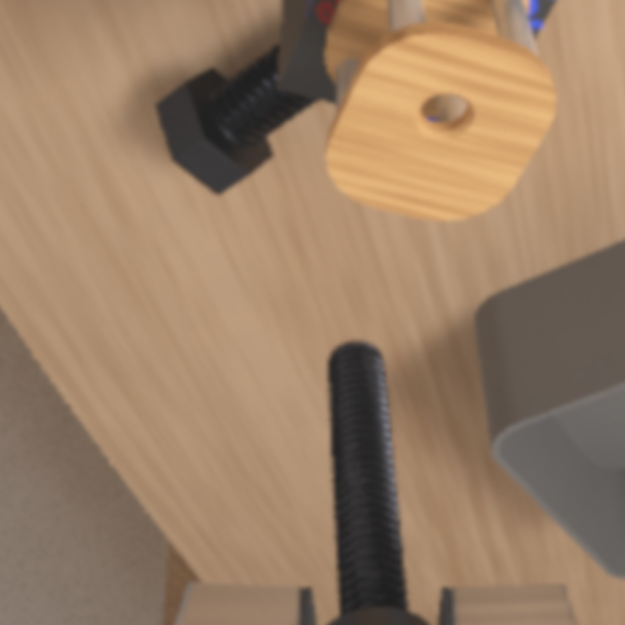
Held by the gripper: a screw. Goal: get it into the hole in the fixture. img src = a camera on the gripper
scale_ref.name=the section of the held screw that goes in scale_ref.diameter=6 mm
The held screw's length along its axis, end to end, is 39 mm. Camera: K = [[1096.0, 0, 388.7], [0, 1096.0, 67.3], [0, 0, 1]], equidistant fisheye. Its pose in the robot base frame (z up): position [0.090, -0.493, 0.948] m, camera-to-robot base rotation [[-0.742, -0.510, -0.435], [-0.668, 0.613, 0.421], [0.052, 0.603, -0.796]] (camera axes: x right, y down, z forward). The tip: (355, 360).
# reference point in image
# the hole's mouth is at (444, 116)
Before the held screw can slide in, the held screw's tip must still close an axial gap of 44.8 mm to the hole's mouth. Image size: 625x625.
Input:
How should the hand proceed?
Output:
Tilt the screw's rear end 9.9 deg away from the camera, pivoting on its tip. Move the screw 12.9 mm right and 5.9 mm away from the camera. Then slide it straight in.
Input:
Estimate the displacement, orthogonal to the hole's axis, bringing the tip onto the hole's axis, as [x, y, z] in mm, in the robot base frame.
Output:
[-13.2, -5.3, 0.0]
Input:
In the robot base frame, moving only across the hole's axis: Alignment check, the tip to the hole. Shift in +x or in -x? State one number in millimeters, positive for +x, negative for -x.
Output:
-13.2
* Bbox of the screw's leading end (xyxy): [327, 339, 383, 380]
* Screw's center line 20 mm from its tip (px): (366, 507)
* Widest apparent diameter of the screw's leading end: 56 px
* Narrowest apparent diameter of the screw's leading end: 41 px
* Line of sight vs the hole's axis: 40.1 deg
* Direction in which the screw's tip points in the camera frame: [-0.07, -0.45, 0.89]
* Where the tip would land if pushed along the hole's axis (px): (345, 91)
